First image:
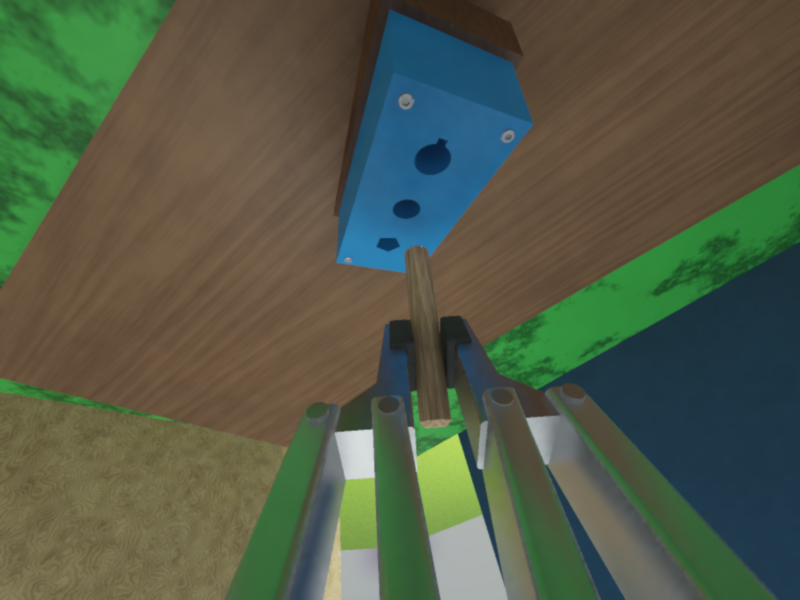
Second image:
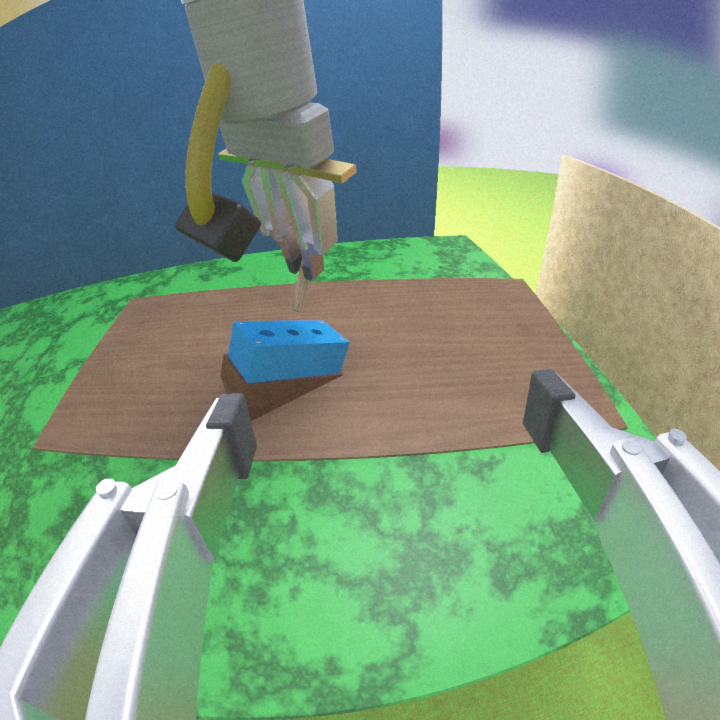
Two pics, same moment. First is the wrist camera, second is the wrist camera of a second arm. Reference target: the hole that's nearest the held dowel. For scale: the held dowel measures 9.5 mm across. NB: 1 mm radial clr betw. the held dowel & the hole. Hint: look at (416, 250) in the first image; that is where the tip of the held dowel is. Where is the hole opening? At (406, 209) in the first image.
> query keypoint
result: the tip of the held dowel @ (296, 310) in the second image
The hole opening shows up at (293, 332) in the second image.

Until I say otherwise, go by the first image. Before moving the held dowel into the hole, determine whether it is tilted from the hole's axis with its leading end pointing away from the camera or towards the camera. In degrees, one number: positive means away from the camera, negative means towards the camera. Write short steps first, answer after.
Leading end at (416, 250)
50 mm back along its center line: (430, 380)
If it were straight, that would be at (426, 381)
The difference has a component of 1.0 px towards the camera
At about 0.57 px/mm, that's 1.0 / 0.57 = 1.8 mm
Its back end leans asin(1.8 / 50) = 2° that way, so its leading end points away from the camera
Final answer: 2

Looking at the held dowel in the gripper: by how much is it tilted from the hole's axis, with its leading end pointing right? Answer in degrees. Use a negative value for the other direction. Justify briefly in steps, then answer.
Leading end at (416, 250)
50 mm back along its center line: (430, 380)
If it were straight, that would be at (426, 381)
The difference has a component of 4.4 px right
At about 3.17 px/mm, that's 4.4 / 3.17 = 1.4 mm
Its back end leans asin(1.4 / 50) = 2° that way, so its leading end points left
Final answer: -2
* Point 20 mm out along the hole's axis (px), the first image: (409, 249)
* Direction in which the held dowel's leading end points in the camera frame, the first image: [-0.07, -0.89, 0.46]
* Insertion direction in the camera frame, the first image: [-0.04, -0.90, 0.43]
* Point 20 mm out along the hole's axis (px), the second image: (298, 311)
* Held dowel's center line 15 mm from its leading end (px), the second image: (300, 293)
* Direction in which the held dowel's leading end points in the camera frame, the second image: [-0.25, 0.87, 0.43]
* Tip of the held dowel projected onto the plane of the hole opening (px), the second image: (291, 331)
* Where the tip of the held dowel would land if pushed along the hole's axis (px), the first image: (413, 211)

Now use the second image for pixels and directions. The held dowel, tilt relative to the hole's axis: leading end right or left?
Right
